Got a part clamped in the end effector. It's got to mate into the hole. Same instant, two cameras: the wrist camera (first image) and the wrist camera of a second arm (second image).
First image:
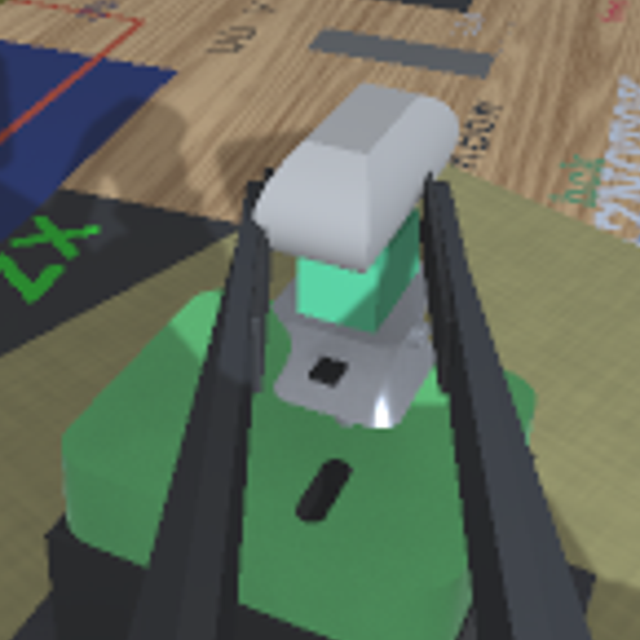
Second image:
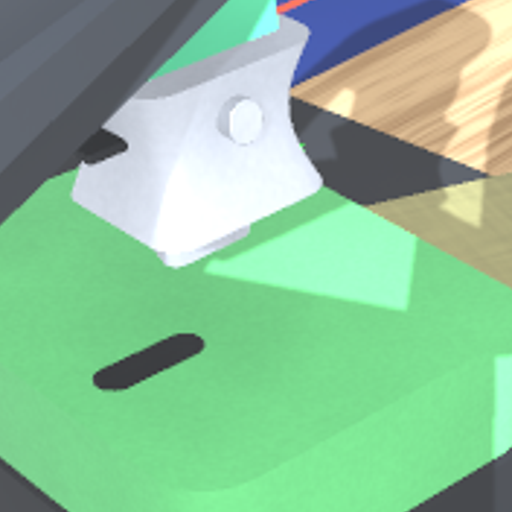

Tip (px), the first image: (356, 403)
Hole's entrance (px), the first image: (324, 490)
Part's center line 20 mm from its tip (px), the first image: (359, 294)
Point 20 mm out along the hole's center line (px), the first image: (330, 385)
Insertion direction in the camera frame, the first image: [-0.06, 0.86, 0.51]
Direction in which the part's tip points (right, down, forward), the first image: [-0.02, 0.85, 0.52]
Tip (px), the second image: (206, 245)
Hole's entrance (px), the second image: (149, 361)
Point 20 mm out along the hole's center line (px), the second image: (121, 181)
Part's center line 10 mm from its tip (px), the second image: (191, 151)
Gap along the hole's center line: 10.6 mm
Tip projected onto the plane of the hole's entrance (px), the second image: (216, 335)
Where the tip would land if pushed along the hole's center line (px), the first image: (352, 456)

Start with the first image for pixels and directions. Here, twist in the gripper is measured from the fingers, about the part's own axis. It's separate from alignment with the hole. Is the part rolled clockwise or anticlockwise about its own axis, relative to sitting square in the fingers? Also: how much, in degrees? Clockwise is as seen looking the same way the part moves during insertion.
24° clockwise

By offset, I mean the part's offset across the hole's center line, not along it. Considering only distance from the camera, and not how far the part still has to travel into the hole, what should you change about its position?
Move it closer to the camera

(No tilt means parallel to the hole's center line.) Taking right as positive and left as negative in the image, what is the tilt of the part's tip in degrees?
2°

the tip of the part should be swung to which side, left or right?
left
